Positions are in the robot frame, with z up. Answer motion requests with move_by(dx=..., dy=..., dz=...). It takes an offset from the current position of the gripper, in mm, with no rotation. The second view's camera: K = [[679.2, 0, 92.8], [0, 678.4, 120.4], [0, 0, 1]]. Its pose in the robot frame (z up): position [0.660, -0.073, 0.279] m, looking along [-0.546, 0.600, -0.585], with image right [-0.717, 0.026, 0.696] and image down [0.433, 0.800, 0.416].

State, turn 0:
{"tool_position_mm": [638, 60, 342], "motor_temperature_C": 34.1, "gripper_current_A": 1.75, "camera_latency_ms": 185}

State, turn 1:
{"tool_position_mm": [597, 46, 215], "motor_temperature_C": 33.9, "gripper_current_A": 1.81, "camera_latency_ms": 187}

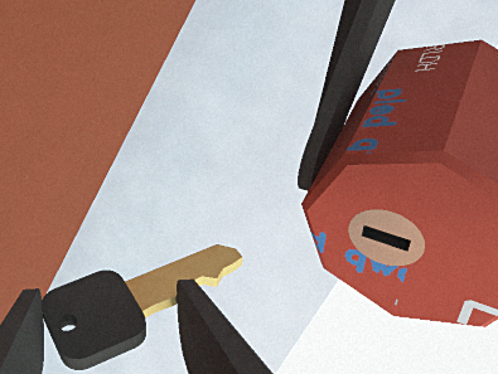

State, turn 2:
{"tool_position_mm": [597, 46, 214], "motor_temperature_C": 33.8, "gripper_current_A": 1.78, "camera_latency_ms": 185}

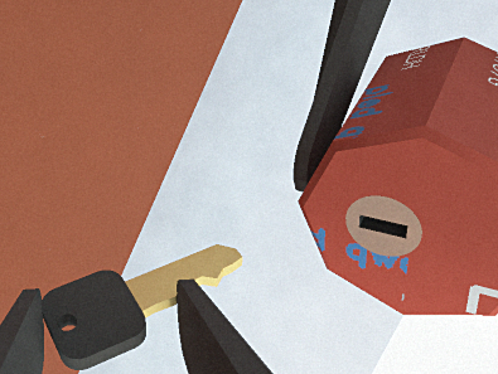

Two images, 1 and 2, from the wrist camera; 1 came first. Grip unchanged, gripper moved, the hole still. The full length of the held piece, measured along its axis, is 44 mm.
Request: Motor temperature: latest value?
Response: 33.8 C
